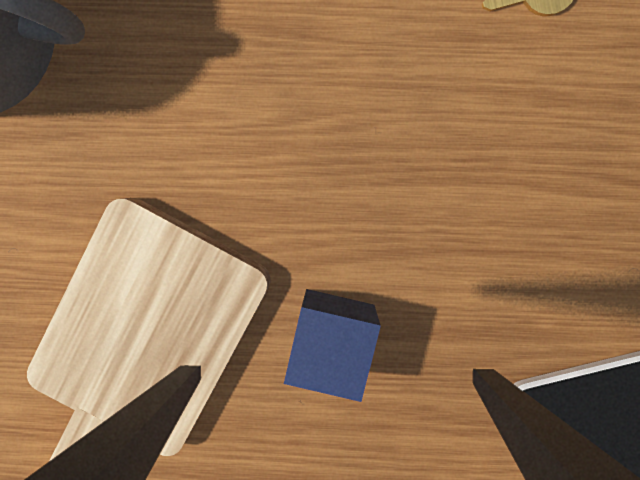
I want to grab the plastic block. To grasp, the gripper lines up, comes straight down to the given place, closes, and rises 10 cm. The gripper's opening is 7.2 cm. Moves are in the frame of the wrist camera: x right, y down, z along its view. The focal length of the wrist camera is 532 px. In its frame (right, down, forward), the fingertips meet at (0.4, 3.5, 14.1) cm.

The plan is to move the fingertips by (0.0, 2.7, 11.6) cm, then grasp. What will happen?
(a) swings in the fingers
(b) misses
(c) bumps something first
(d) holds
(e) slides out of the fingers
d

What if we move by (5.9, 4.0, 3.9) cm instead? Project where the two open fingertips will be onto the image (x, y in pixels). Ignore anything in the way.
(398, 459) and (613, 463)

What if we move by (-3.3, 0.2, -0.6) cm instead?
(67, 386) and (347, 389)

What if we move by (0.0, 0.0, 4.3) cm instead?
(228, 340) and (436, 342)

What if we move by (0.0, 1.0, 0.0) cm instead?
(201, 410) and (472, 414)

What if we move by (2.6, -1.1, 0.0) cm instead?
(300, 329) and (573, 332)

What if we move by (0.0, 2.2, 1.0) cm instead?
(209, 440) and (462, 444)

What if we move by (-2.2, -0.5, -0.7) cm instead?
(110, 359) and (393, 363)

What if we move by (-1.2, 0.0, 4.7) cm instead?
(197, 338) and (399, 341)
